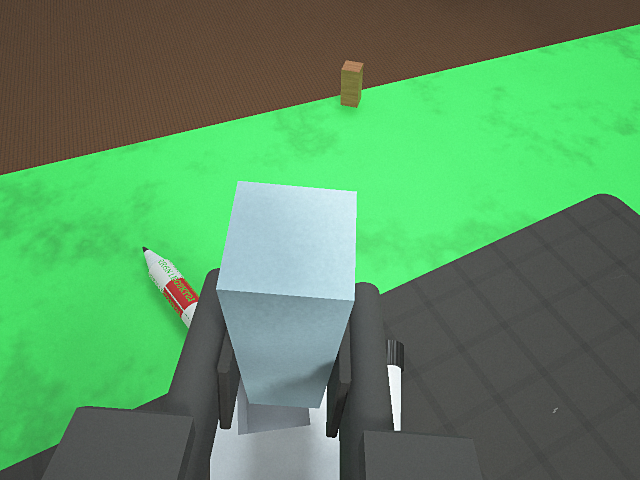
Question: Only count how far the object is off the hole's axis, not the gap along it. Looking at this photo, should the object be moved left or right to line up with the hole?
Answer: It should be moved left.

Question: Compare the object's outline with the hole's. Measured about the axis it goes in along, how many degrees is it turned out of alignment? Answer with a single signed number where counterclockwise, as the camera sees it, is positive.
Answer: -11 degrees

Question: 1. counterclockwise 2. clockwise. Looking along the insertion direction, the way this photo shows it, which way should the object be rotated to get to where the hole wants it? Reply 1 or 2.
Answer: 1

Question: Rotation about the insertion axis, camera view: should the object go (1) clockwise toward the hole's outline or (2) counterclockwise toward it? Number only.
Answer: 2

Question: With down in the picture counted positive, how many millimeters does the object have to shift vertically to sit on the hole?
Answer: 2.0 mm

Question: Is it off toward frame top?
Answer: Yes

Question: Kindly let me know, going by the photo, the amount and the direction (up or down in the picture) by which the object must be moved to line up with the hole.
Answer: Down, 2.0 mm

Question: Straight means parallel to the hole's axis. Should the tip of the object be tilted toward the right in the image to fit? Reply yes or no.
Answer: yes
